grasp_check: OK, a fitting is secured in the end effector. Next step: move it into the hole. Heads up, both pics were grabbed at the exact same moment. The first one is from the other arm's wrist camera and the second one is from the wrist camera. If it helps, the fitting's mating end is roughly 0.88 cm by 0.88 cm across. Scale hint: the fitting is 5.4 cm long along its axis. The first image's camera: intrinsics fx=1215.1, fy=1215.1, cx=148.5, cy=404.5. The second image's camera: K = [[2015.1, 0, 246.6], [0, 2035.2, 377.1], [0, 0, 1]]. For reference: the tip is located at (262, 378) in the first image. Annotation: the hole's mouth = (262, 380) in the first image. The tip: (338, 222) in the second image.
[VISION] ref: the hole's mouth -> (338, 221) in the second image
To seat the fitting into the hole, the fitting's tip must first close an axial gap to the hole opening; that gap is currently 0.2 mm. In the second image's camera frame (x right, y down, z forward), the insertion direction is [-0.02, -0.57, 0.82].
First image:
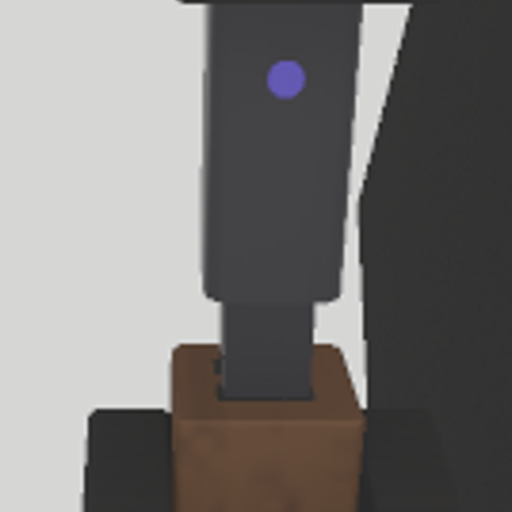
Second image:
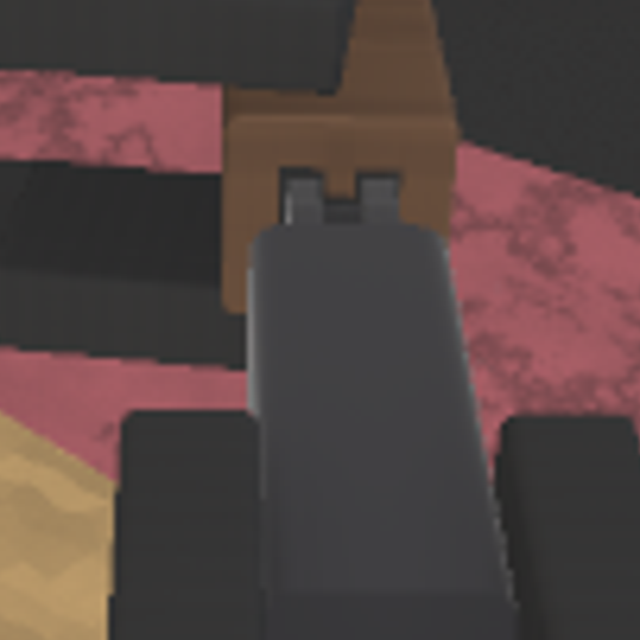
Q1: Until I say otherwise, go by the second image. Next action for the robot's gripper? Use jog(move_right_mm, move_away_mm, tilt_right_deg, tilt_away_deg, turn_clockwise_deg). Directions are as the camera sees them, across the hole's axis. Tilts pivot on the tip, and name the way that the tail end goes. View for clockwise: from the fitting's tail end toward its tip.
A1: jog(0.0, 0.0, 0, 0, 0)

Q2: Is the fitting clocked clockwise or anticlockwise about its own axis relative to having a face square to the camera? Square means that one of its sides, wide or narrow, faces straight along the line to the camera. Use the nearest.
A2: clockwise
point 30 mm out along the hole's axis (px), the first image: (276, 92)
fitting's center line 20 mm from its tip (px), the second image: (352, 358)
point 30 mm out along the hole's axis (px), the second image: (360, 436)
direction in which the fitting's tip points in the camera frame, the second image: [-0.02, -0.57, 0.82]
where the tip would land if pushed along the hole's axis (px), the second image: (338, 221)
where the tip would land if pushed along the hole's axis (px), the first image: (262, 380)
